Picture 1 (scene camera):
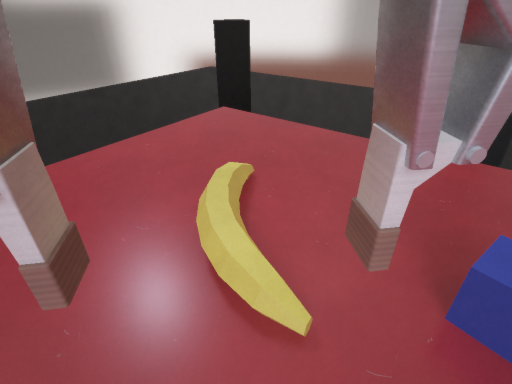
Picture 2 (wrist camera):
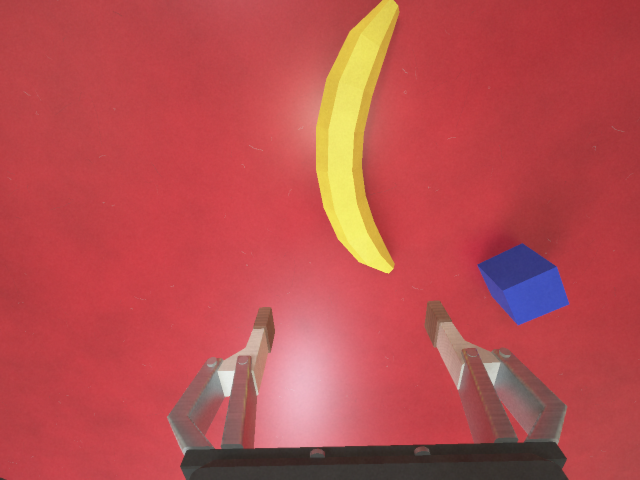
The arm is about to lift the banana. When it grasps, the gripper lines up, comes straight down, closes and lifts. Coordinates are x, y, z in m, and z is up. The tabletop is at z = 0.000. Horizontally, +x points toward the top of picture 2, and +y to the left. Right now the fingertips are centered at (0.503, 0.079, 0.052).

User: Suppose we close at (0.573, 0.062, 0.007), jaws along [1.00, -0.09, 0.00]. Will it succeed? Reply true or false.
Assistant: false
